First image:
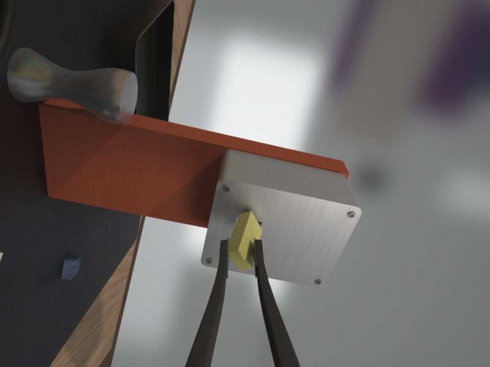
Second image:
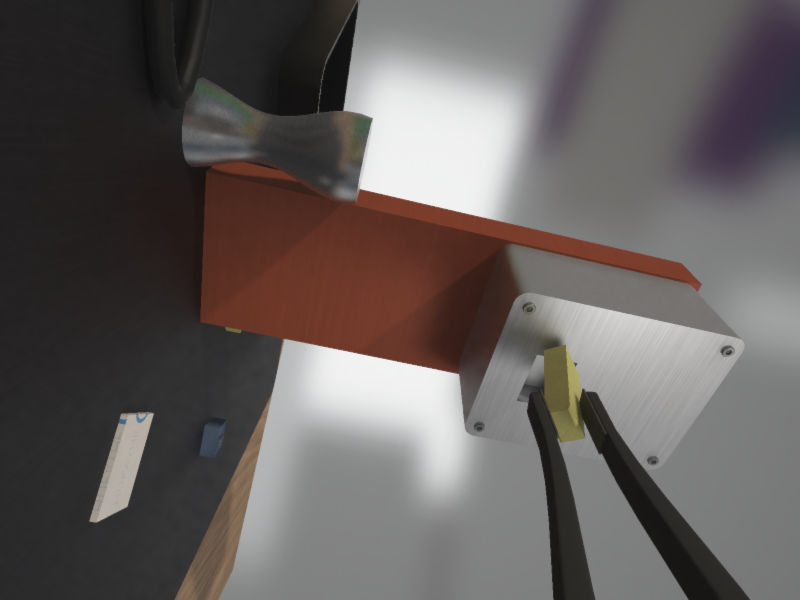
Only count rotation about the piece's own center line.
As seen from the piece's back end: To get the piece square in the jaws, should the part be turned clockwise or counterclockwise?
Clockwise
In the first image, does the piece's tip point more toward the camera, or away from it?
Away
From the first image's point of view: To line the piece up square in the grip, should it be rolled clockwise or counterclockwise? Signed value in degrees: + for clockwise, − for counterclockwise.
28
